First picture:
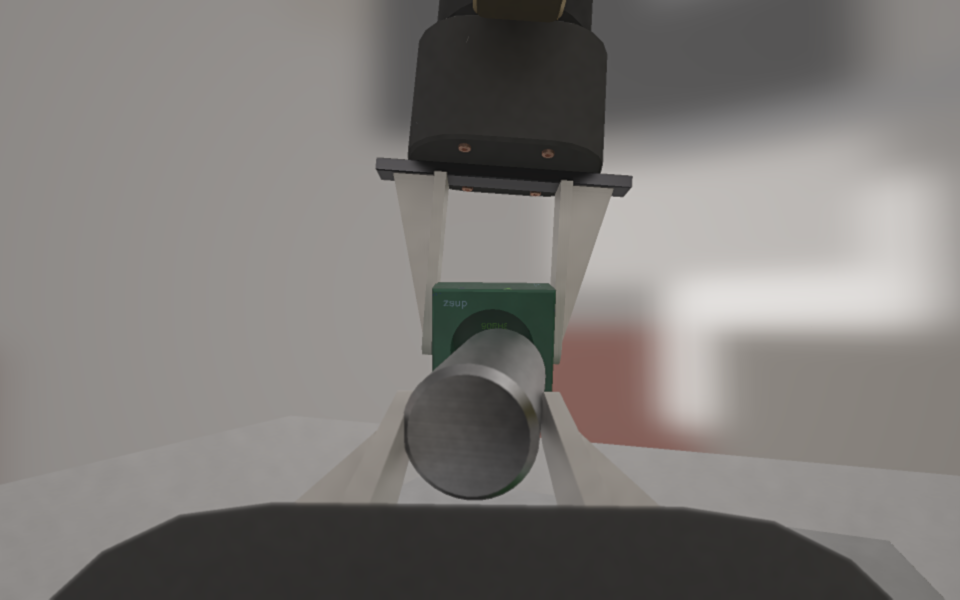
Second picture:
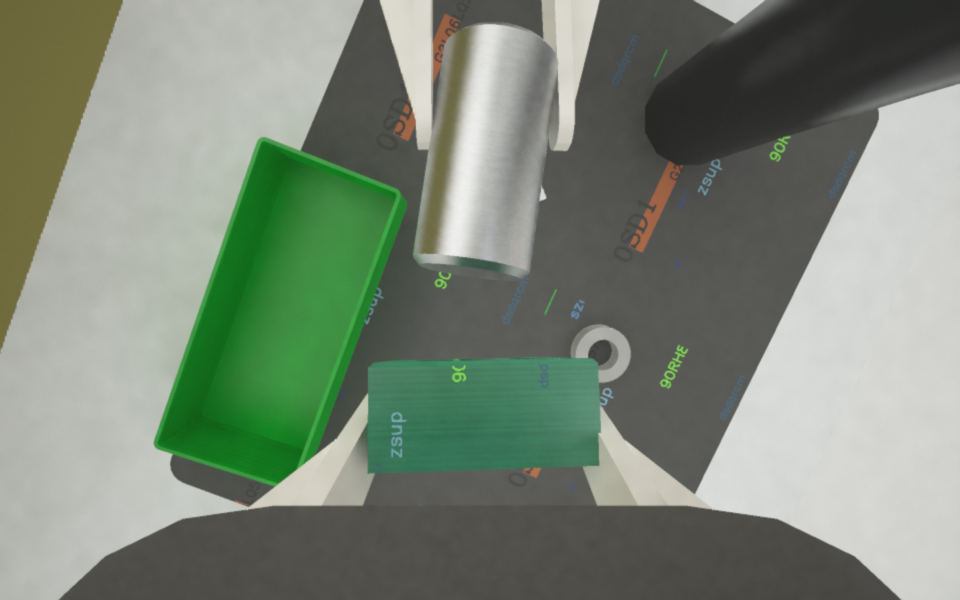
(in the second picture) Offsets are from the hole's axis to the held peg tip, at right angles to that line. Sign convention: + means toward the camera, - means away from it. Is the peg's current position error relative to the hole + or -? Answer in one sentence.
The error is -.
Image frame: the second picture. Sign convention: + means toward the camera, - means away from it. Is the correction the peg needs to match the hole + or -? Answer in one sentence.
The correction is +.
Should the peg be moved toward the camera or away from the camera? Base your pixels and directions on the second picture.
toward the camera
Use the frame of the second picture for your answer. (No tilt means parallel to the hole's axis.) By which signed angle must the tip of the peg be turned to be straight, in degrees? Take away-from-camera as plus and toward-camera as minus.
-4°
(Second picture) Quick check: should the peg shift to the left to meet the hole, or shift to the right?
It should shift to the right.
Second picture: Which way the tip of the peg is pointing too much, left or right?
It points too much to the left.
